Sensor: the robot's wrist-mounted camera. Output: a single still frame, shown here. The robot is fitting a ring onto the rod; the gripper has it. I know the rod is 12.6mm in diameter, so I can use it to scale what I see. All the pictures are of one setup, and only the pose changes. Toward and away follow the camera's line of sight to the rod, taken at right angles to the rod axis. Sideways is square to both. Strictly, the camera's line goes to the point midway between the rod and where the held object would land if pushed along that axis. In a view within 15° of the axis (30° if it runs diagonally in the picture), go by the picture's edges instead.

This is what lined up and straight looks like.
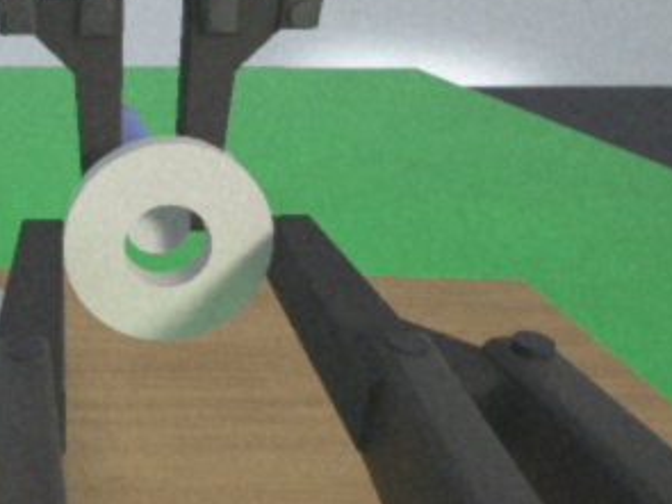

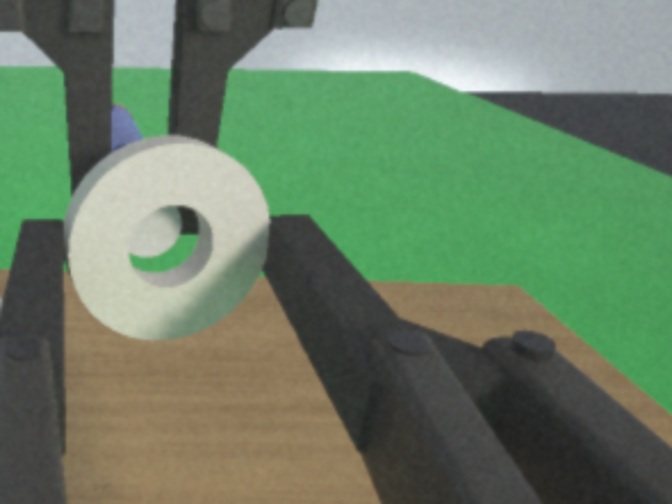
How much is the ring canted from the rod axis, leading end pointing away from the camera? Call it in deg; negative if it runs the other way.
-4.4

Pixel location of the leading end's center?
(159, 234)

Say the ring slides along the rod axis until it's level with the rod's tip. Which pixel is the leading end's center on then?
(157, 228)
